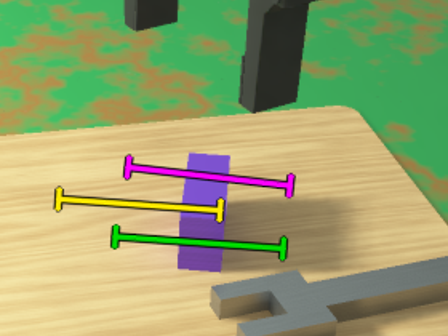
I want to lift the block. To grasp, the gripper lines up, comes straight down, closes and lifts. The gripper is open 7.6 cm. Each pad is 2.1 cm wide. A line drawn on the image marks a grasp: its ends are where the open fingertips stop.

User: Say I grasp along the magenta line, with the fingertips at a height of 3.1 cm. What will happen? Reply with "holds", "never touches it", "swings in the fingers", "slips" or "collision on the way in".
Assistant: never touches it
